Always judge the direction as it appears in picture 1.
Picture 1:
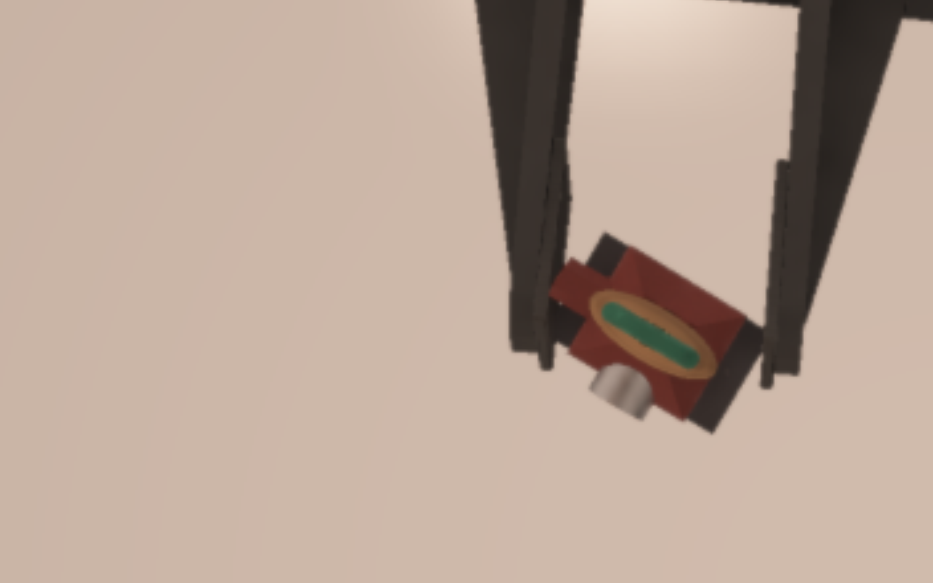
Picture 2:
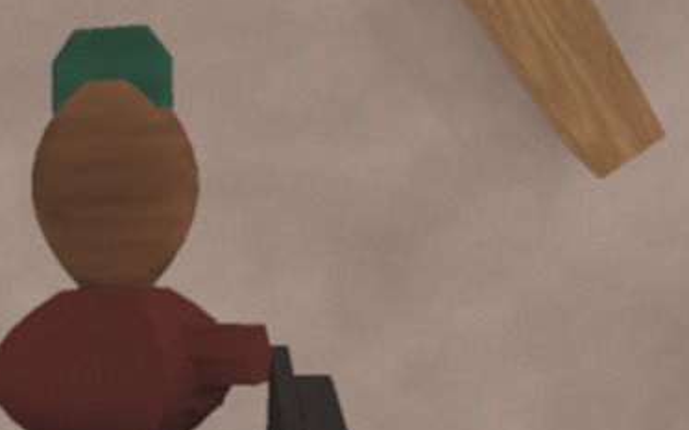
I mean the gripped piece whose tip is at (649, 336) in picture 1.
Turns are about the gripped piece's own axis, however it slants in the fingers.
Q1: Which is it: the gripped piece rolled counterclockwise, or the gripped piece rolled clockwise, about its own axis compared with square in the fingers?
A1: clockwise
